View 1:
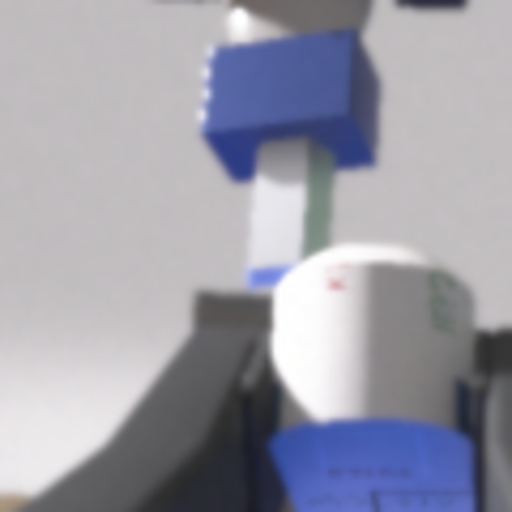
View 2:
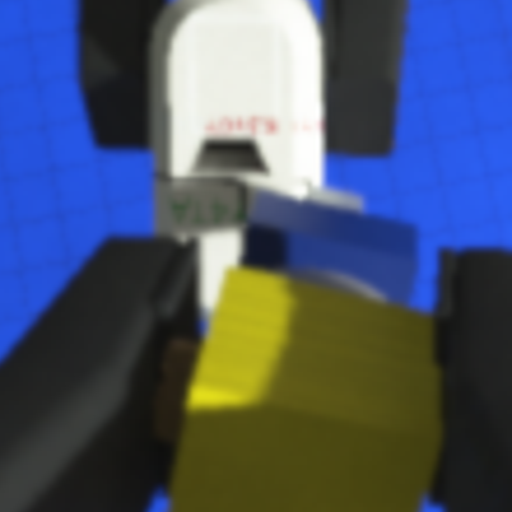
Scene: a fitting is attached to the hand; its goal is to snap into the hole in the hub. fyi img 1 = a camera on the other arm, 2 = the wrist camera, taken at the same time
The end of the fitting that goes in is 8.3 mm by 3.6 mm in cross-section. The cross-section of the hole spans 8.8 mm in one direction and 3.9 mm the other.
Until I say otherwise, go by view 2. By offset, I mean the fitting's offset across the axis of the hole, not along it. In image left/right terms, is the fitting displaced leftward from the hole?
No
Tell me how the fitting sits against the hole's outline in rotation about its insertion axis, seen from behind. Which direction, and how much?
Clockwise, 12 degrees
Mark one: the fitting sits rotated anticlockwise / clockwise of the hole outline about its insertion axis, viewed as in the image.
clockwise
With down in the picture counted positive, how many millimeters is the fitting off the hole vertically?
4.2 mm
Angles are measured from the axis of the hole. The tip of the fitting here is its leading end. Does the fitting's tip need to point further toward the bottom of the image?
Yes
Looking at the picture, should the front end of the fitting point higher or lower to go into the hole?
lower
